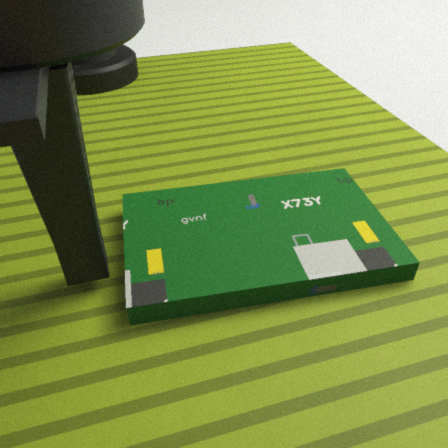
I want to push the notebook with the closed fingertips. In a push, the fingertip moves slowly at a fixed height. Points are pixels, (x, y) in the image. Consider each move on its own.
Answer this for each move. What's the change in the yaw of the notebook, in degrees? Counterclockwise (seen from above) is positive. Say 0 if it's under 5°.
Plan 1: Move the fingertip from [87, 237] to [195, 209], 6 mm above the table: -14
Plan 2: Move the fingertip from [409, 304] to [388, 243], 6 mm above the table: 16
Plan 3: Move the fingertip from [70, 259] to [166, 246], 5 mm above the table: 0
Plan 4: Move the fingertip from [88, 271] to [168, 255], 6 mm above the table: 0
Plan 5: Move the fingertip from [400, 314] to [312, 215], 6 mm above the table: 31
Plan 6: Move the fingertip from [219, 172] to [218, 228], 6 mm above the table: 18
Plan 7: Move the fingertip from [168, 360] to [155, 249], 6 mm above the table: -26
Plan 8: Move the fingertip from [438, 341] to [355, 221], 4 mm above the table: 28
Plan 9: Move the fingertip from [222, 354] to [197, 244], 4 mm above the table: -26
